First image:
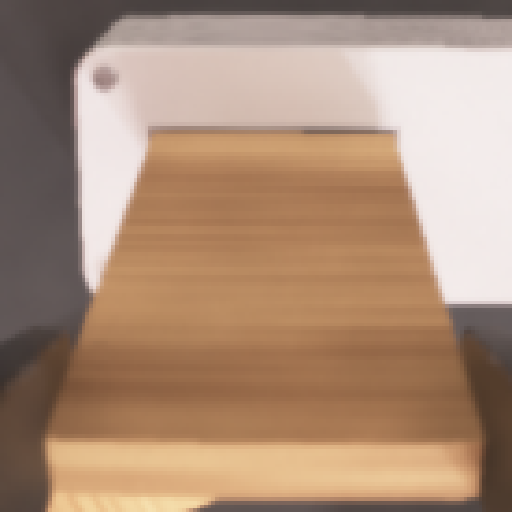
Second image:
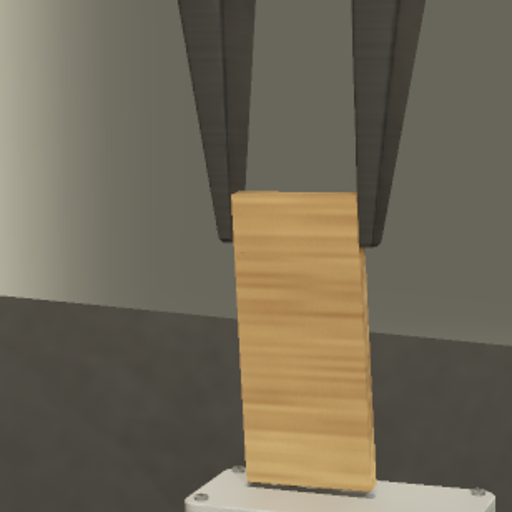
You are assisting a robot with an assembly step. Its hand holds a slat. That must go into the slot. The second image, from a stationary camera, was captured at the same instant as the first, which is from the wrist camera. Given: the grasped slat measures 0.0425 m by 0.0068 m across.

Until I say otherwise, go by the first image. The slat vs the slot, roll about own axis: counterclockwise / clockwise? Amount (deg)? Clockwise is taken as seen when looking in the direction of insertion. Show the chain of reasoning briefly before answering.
Across its tip, its midline runs from x=153, y=150 to x=393, y=151
Matched to the slot, that would run from x=153, y=150 to x=393, y=151
So it's rolled about 0°
So: 0 degrees

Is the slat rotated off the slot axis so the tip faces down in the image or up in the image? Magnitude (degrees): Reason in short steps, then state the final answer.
Tip at x=273, y=150
50 mm back along its center line: x=270, y=268
If it were straight, that would be at x=275, y=245
The difference has a component of 23.0 px down in the image
At about 7.0 px/mm, that's 23.0 / 7.0 = 3.3 mm
Its rear end leans asin(3.3 / 50) = 4° that way, so its tip points up in the image
So: up, 4 degrees

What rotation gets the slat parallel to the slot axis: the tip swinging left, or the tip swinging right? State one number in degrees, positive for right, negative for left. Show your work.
Tip at x=273, y=150
50 mm back along its center line: x=270, y=268
If it were straight, that would be at x=275, y=245
The difference has a component of 5.6 px left
At about 7.46 px/mm, that's 5.6 / 7.46 = 0.8 mm
Its rear end leans asin(0.8 / 50) = 1° that way, so its tip points right
So: -1

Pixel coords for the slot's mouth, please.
x=273, y=149

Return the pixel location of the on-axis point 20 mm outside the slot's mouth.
x=274, y=181

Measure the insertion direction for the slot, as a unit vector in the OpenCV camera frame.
[0.00, -0.30, 0.96]

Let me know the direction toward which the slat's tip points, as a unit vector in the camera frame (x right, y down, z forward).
[0.02, -0.36, 0.93]

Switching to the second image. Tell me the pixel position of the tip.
x=310, y=483

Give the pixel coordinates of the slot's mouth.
x=311, y=489

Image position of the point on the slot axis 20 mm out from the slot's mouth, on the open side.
x=310, y=429

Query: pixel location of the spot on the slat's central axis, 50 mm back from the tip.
x=303, y=335

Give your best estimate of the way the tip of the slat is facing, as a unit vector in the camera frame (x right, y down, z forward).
[0.06, 1.00, 0.07]

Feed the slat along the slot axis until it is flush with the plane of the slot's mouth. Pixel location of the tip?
x=311, y=488

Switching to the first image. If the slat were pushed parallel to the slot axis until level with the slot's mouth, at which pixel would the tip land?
x=273, y=148
